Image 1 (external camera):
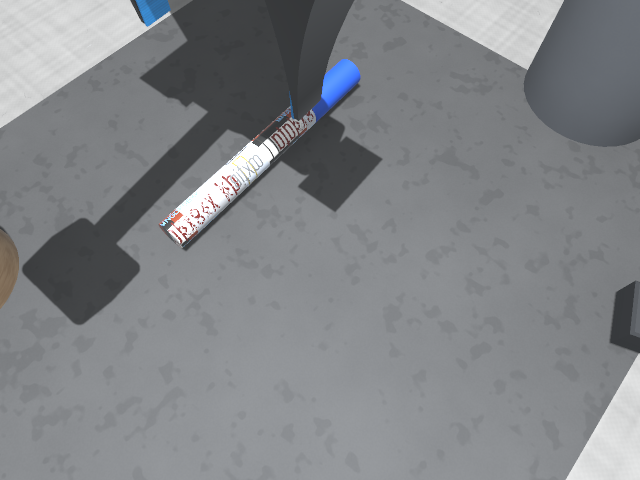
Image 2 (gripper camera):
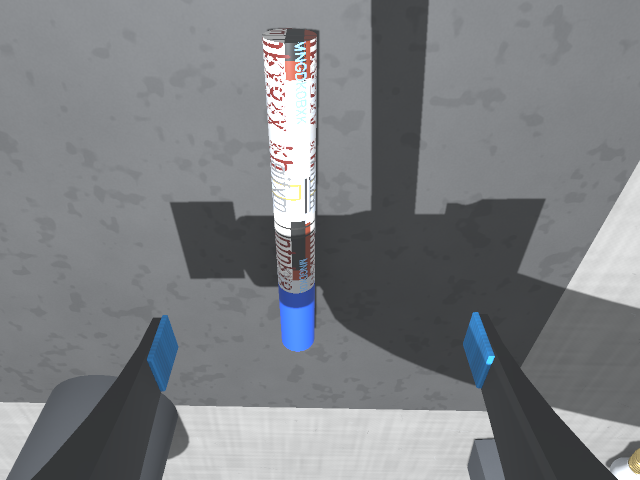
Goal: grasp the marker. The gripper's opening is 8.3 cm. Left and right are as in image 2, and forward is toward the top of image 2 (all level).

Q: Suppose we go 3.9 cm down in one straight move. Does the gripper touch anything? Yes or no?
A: No
